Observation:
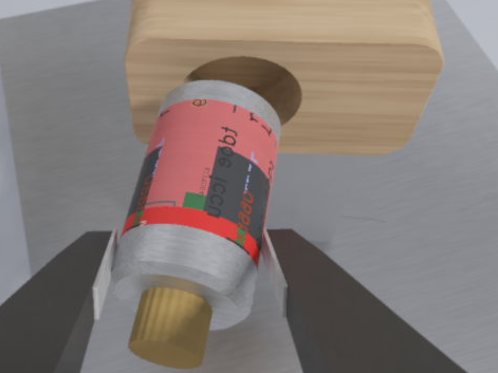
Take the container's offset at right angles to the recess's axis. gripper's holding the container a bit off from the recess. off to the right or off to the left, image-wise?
to the left

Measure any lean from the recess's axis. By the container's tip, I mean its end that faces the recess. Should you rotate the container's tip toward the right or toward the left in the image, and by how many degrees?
Toward the left, 9.4°

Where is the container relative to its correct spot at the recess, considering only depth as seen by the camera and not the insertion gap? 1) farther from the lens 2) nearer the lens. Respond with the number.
2

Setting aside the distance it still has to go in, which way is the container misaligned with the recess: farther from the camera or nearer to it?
Nearer
